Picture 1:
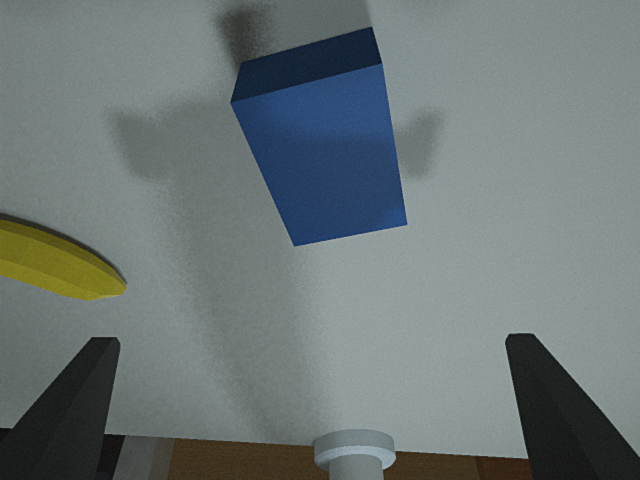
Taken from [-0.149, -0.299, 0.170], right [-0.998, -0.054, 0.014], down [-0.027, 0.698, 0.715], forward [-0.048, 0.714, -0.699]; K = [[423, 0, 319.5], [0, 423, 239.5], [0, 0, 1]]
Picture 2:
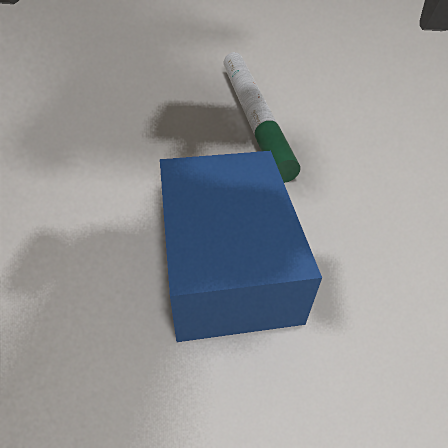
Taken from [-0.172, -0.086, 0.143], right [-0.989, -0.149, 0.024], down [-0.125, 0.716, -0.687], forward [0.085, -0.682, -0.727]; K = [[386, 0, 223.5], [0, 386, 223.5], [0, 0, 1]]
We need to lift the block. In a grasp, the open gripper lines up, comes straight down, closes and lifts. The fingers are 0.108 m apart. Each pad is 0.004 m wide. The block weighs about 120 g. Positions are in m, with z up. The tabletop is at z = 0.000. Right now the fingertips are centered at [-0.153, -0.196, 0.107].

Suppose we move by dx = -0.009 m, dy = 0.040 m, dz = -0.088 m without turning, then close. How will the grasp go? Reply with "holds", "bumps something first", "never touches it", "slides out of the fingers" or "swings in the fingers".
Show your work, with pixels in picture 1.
Open fingertips: [218, 225] and [437, 224]
Their height above the table: 0.019 m
Way in: clear.
The fingers overlap it by 0.014 m from their tips.
They meet a corner or a slope.
That's too steep for friction to hold.
Answer: slides out of the fingers
